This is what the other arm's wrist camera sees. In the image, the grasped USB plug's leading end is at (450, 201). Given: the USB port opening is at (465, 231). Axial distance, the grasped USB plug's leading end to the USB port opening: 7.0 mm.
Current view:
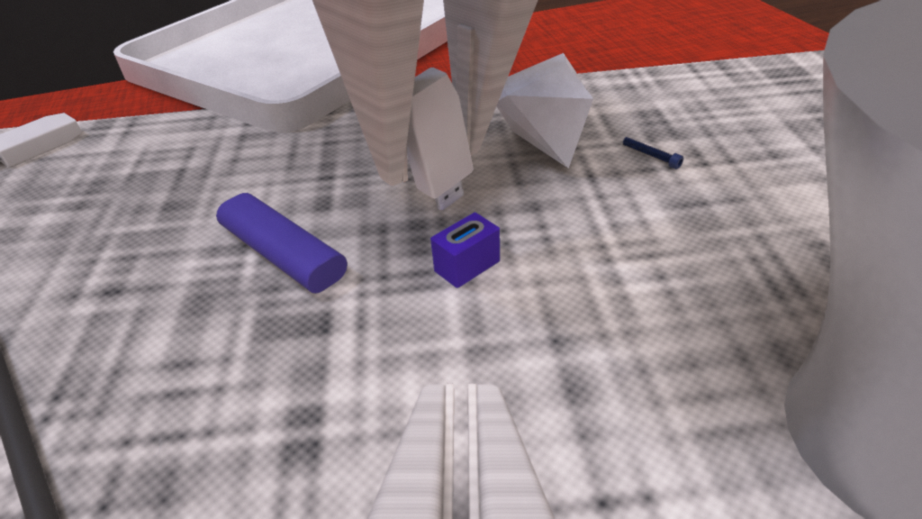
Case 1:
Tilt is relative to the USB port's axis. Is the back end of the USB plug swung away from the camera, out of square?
No
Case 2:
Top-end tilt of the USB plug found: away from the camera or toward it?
The top end is tilted 6° toward the camera.
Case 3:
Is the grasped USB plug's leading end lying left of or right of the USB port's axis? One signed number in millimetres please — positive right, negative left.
-3.1
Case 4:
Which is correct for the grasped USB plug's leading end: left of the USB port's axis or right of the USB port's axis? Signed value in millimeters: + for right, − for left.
-3.1
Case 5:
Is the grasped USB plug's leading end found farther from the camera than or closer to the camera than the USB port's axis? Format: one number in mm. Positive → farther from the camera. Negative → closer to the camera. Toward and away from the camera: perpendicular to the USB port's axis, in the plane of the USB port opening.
4.2
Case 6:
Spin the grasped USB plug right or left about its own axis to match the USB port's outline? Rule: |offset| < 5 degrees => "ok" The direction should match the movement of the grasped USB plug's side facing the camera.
ok
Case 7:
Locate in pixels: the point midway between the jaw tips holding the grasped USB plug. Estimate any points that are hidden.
(432, 165)
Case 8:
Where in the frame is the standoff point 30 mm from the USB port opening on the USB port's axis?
(458, 127)
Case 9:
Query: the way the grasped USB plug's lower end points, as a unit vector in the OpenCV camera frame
[0.17, 0.67, 0.72]
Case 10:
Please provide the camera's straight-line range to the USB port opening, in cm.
15.7 cm
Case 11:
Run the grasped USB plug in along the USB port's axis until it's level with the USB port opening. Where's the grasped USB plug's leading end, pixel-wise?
(452, 222)
